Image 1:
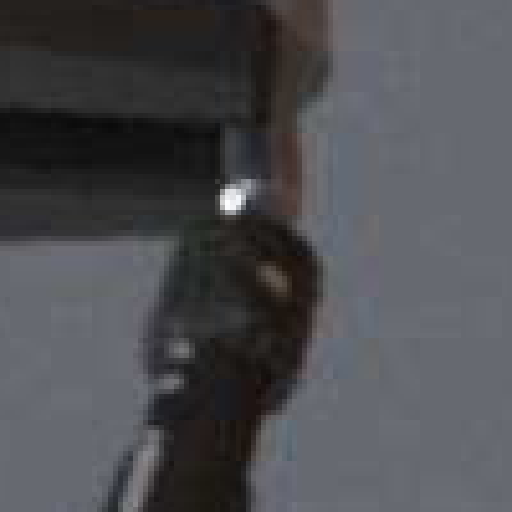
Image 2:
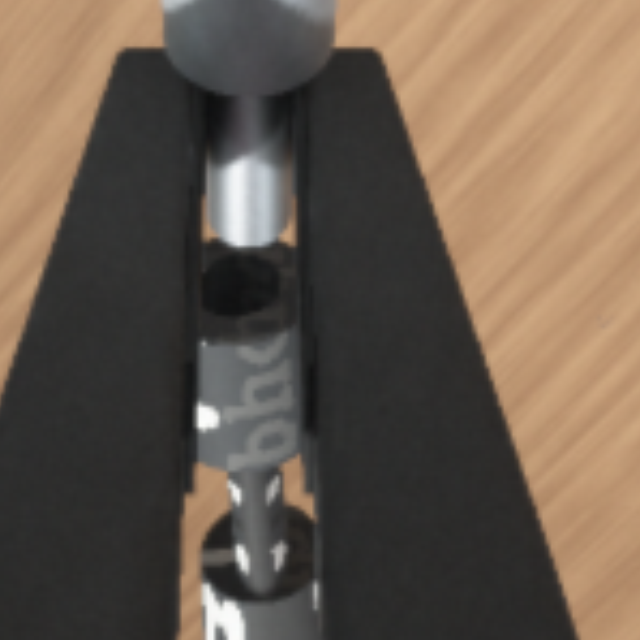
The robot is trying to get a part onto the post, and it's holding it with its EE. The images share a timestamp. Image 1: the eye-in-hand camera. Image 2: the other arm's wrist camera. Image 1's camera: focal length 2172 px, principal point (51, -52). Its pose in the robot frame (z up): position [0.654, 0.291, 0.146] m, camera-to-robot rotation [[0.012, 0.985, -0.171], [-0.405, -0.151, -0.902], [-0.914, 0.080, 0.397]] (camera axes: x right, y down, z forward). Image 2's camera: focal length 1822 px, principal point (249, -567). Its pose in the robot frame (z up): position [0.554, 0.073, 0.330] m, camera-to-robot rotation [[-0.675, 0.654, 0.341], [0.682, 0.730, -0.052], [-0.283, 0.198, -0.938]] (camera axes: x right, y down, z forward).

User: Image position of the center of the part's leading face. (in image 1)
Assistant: (246, 267)

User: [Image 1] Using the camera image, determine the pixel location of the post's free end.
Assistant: (263, 213)

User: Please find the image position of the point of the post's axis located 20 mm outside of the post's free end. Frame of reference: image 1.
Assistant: (266, 393)

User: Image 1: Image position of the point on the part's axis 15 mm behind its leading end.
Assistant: (212, 390)

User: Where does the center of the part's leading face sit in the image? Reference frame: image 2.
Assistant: (236, 284)

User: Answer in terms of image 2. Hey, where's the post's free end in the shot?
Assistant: (249, 220)

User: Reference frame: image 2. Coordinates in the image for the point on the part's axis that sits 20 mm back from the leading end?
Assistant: (256, 494)

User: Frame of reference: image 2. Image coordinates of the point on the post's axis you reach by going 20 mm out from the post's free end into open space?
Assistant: (249, 395)

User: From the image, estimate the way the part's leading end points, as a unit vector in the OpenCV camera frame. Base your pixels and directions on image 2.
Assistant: [-0.08, -0.97, -0.23]

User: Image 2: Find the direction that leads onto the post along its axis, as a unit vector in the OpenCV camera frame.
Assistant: [0.00, -0.91, -0.41]

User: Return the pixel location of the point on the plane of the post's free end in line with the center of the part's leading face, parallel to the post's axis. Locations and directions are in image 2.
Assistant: (236, 234)

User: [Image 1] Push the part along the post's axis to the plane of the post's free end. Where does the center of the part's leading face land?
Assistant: (246, 221)

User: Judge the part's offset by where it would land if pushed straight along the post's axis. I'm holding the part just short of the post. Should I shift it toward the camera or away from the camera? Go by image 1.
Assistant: I should shift it toward the camera.

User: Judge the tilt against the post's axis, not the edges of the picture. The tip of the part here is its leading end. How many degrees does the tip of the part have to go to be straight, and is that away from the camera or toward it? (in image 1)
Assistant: 5°, toward the camera

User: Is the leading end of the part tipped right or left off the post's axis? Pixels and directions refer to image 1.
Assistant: right
